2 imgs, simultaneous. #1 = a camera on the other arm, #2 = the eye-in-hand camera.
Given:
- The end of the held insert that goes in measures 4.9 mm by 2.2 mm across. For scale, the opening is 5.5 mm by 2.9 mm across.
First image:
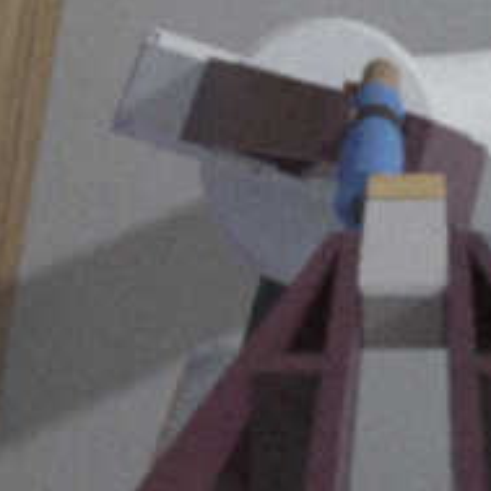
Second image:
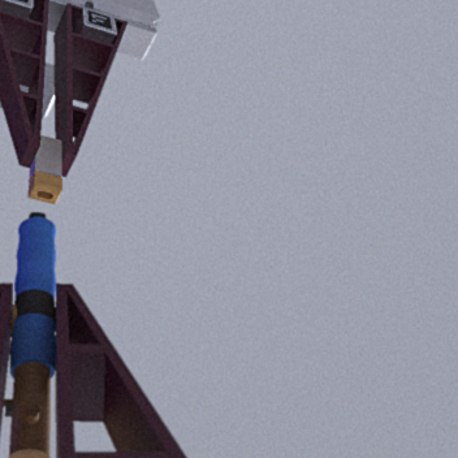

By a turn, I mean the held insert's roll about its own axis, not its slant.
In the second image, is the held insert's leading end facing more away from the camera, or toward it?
away
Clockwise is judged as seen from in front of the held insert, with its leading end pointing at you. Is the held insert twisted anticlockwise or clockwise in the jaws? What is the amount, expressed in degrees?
4 degrees anticlockwise
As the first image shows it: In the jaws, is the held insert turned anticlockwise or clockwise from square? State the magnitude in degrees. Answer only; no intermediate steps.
4 degrees anticlockwise
